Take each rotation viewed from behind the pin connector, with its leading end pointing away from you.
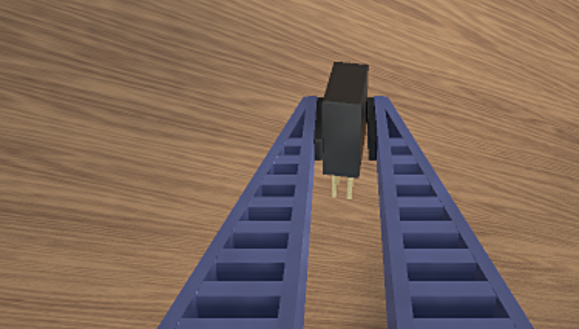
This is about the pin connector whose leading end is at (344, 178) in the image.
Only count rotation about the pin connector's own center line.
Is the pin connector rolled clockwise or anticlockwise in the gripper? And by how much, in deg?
8° clockwise
